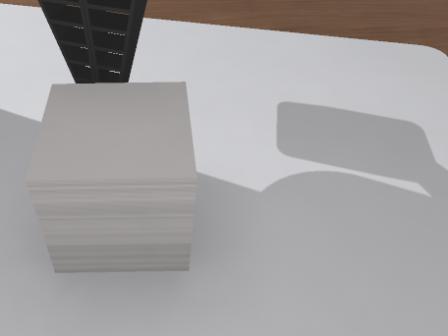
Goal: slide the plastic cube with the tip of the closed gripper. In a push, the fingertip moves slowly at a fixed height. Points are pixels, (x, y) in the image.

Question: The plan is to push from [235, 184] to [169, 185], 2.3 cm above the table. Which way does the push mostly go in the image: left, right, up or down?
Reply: left

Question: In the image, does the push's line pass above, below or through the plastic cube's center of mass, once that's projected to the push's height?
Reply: Through it

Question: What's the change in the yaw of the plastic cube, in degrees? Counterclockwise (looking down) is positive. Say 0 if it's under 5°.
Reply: 0
